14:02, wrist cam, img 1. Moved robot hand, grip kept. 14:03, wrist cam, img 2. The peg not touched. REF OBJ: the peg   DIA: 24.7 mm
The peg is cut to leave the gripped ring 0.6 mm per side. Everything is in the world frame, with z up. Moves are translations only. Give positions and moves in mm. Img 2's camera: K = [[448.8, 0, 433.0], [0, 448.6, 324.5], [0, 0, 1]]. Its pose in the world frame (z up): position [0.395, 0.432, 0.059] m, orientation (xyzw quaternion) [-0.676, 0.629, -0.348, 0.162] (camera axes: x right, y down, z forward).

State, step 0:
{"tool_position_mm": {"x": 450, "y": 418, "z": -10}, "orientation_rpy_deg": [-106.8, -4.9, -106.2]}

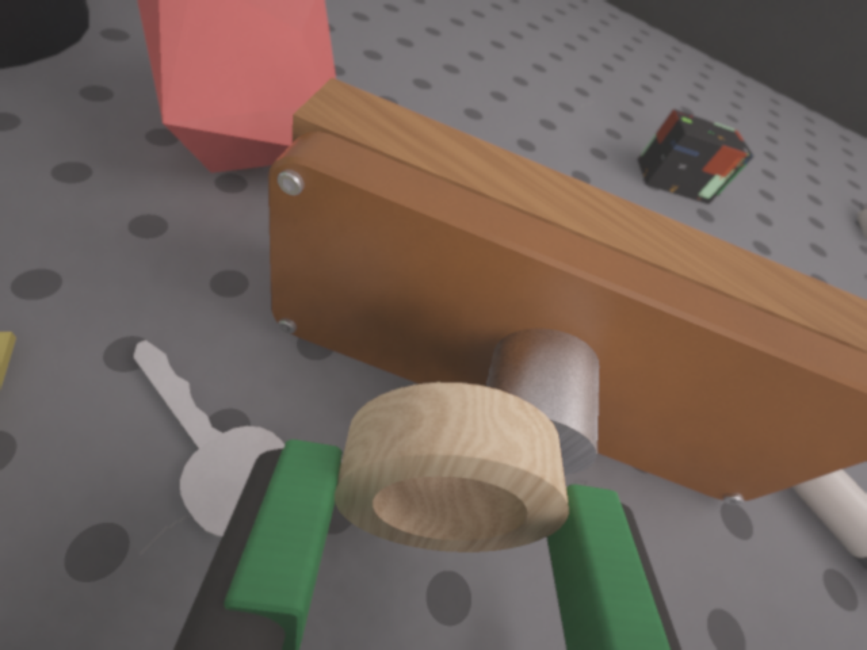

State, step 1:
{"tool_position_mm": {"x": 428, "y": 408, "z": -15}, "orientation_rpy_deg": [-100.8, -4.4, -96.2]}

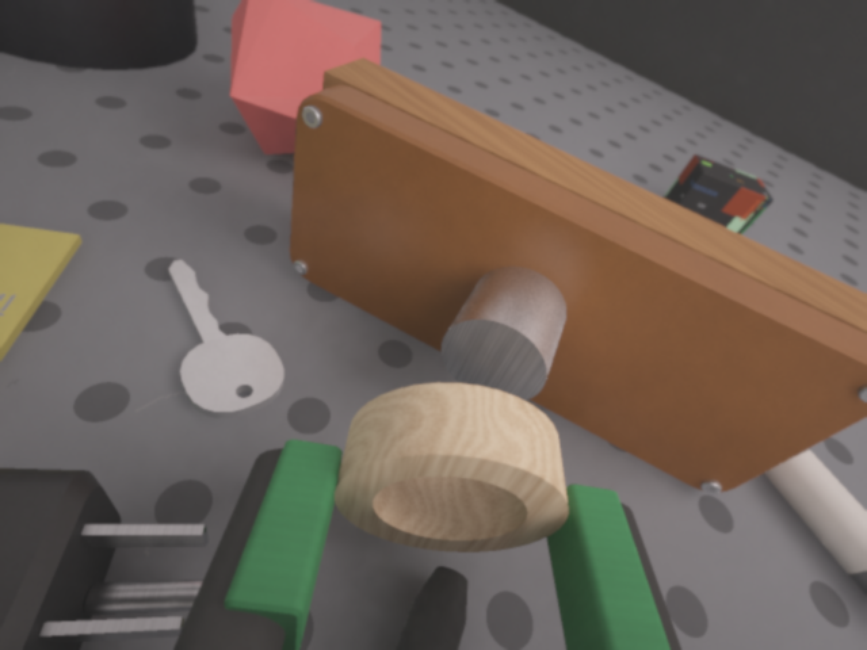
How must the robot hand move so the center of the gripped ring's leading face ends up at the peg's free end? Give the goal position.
{"x": 449, "y": 397, "z": -15}
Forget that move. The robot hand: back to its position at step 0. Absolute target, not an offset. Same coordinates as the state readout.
{"x": 450, "y": 418, "z": -10}
